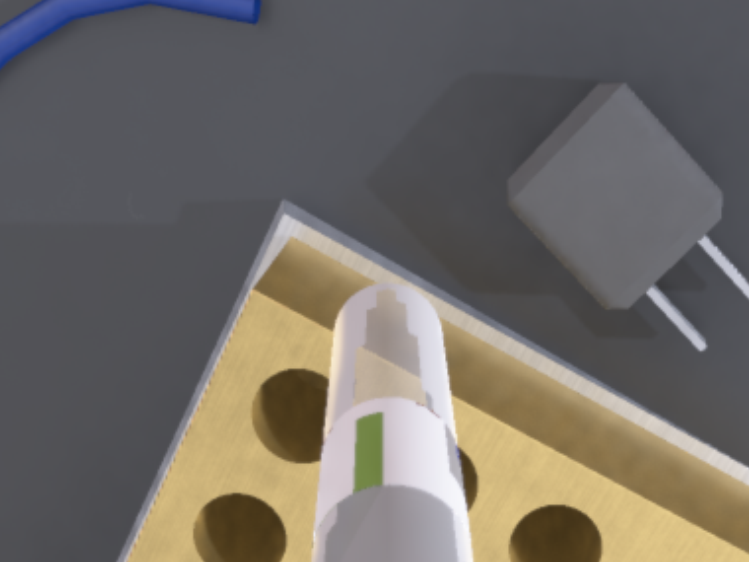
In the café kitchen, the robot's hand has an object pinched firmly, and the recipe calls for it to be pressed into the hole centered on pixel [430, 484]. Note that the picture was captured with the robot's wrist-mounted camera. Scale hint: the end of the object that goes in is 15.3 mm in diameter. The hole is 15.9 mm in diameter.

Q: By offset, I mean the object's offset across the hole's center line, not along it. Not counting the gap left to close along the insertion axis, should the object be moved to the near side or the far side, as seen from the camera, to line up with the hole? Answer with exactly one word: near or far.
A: far
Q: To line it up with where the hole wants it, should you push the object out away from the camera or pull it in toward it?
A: Push out
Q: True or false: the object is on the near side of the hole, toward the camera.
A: True
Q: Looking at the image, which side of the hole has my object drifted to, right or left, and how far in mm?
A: Left, 10 mm
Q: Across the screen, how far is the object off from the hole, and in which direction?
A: 10 mm to the left
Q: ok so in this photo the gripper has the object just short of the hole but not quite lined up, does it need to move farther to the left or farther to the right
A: farther to the right
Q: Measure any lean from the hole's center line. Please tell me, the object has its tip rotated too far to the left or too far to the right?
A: Too far to the left.
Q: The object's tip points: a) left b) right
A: a
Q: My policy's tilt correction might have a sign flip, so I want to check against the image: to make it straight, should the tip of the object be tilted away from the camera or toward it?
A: The tip should be tilted away from the camera.
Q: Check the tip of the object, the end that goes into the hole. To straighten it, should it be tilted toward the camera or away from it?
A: Away from it
